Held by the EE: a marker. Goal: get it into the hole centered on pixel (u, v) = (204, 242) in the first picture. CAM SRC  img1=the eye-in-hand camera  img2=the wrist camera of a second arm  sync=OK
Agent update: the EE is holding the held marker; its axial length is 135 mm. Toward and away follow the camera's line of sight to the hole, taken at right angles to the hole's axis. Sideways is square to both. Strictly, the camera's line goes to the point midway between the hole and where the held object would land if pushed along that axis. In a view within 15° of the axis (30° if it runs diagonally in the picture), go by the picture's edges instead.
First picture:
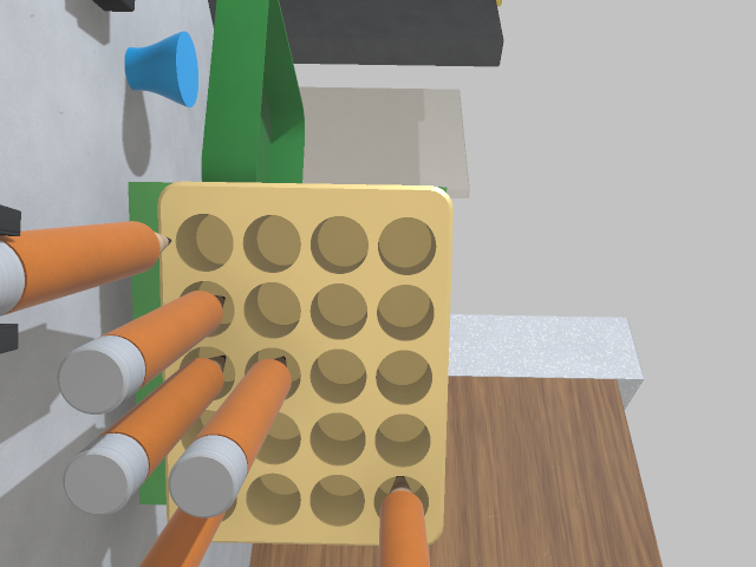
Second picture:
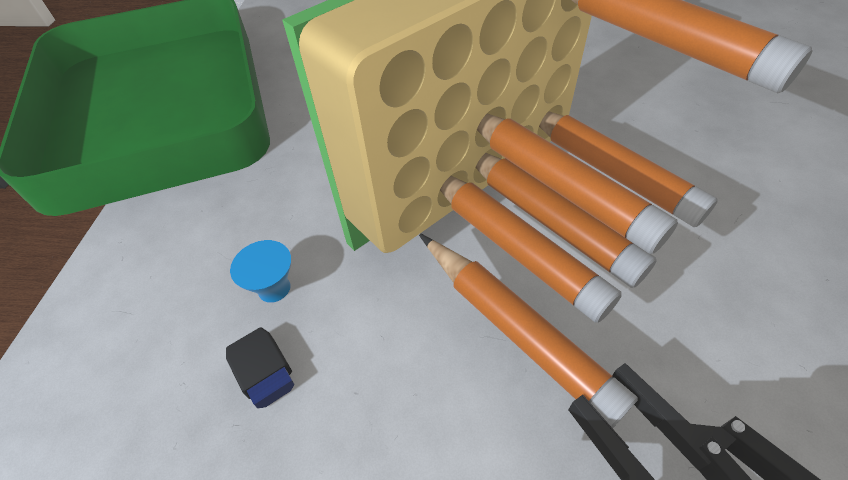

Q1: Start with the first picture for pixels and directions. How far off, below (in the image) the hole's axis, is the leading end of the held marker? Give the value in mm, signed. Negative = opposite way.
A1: -4.1

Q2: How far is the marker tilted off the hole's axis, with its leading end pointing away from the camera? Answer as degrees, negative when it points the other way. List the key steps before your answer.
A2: If it were straight, the marker would be seen about 19° from end-on
It's seen about 19° from end-on
Its tail end leans 19 - 19 = 0°
=> 0

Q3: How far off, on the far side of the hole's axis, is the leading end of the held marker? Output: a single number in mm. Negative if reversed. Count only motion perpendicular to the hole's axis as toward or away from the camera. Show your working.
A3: The first picture: leading end at (169, 240), hole at (204, 242)
The second picture: leading end at (420, 234), hole at (415, 214)
Let g be the gap along the axis, d the offset away from the first picture's camera, and s the offset downward in the first picture
s ≈ -4.1 mm
In the first picture it looks 13.2 mm out along the axis: 0.28 g + 0.96 d + 0.03 s = 13.2
In the second picture it looks 9.2 mm out along the axis: 0.85 g + 0.52 d + 0.12 s = 9.2
Solving: g = 3.5 mm, d = 12.8 mm
=> 12.8
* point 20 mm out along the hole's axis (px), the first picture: (189, 246)
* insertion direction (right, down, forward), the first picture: [0.01, -0.13, 0.99]
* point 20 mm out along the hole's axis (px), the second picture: (440, 235)
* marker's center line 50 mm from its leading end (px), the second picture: (483, 290)
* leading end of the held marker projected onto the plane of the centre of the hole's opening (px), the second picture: (416, 230)
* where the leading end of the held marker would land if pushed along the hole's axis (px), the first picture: (172, 240)

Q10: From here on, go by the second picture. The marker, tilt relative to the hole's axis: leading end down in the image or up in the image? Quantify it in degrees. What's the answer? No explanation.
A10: 0 deg
